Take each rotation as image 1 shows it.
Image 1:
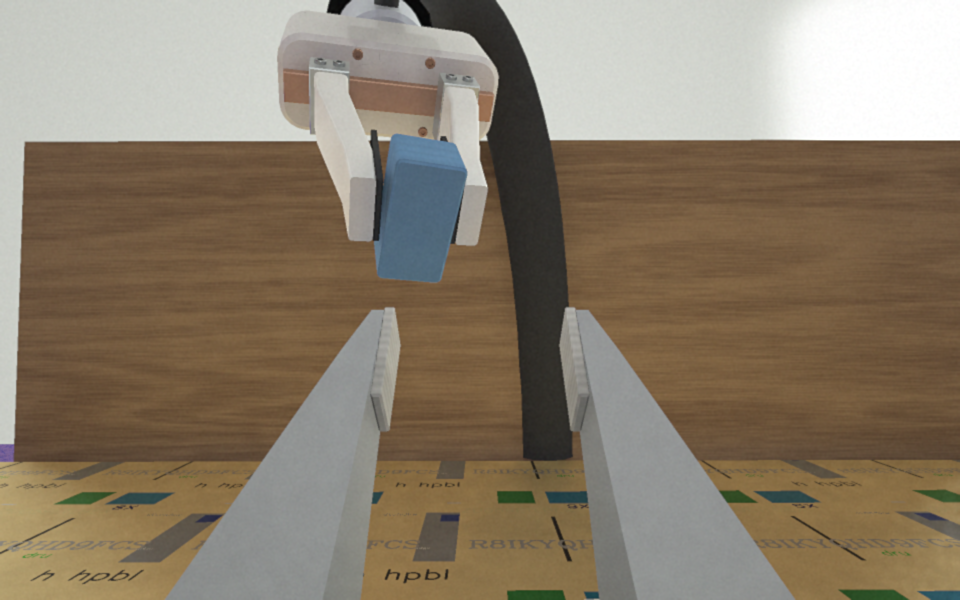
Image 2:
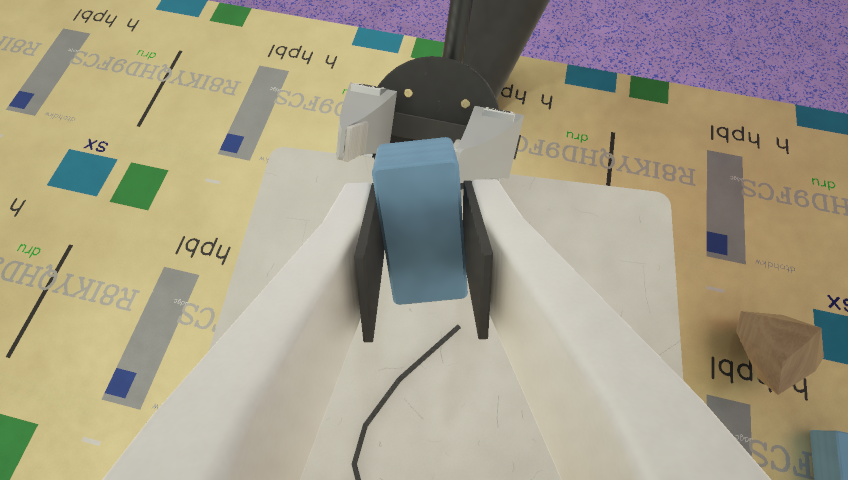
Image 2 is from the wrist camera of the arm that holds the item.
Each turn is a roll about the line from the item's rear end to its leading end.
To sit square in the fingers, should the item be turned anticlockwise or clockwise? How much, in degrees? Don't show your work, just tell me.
Anticlockwise, 5 degrees

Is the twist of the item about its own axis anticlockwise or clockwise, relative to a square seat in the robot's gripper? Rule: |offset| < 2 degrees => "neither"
Clockwise
